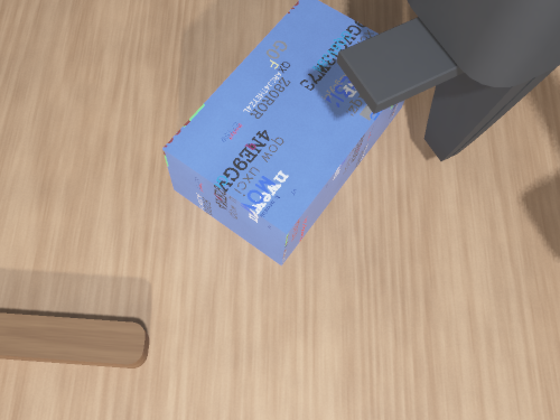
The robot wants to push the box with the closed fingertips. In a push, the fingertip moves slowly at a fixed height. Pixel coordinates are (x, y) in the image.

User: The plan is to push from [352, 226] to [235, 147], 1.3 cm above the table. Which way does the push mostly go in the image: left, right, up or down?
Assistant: left

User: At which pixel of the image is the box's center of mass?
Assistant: [293, 126]

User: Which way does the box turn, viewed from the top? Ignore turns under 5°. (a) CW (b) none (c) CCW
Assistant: a
